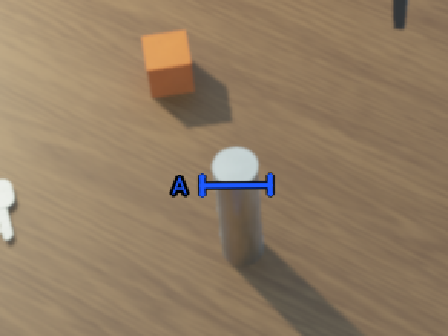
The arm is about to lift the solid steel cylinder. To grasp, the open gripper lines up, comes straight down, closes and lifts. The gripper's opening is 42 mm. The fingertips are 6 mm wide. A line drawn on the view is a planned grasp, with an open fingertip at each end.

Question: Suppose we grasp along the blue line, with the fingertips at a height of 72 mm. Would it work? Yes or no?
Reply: Yes
